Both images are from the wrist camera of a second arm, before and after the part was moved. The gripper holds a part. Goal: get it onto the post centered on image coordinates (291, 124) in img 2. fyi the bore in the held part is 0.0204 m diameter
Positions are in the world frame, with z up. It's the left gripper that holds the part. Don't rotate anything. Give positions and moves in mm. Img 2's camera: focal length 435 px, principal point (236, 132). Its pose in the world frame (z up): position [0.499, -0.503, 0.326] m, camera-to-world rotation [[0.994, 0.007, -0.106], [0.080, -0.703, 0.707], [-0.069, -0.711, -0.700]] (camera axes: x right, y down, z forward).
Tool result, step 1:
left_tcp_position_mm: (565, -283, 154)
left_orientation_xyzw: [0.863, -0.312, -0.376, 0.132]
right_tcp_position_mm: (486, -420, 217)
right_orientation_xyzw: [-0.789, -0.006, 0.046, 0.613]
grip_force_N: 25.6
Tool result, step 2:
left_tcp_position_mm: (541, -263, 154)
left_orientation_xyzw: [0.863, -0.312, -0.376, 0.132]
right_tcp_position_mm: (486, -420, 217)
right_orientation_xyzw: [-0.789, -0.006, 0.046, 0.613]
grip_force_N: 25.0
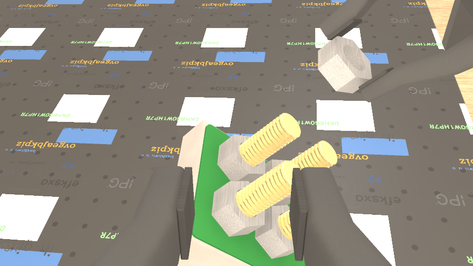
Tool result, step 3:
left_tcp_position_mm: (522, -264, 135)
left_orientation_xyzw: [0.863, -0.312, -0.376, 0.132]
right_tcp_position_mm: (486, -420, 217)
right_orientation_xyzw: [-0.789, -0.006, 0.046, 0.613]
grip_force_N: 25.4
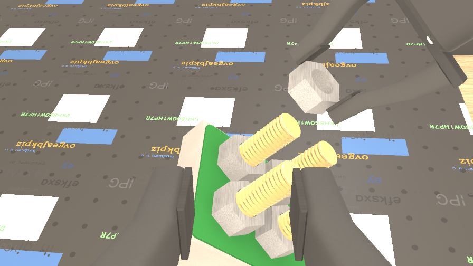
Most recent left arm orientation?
[0.863, -0.312, -0.376, 0.132]
